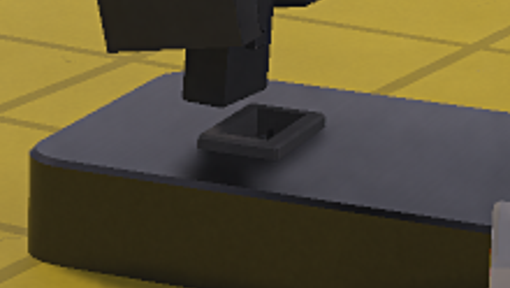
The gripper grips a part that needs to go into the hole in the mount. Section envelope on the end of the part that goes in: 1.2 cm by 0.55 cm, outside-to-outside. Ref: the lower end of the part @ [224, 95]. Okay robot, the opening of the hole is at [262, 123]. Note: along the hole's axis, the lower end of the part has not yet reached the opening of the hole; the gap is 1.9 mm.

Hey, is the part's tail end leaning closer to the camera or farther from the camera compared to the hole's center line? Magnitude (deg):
Farther, 1°
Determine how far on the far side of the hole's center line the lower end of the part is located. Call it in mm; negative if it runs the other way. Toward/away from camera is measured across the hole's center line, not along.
5
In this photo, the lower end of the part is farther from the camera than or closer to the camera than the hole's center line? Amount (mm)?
Farther, 5 mm
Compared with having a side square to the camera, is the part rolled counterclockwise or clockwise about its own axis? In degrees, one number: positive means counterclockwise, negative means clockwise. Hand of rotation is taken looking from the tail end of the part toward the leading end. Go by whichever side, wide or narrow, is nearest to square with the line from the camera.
-25
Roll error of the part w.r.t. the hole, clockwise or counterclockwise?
Clockwise
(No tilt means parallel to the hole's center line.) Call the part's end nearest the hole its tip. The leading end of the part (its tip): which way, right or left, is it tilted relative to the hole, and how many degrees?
Left, 2°
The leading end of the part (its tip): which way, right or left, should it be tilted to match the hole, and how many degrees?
Right, 2°
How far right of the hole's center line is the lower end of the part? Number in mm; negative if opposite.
-5
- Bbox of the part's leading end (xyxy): [181, 82, 266, 109]
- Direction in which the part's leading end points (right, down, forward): [-0.07, 0.98, 0.19]
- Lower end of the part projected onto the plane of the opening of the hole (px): [224, 111]
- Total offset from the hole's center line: 7 mm
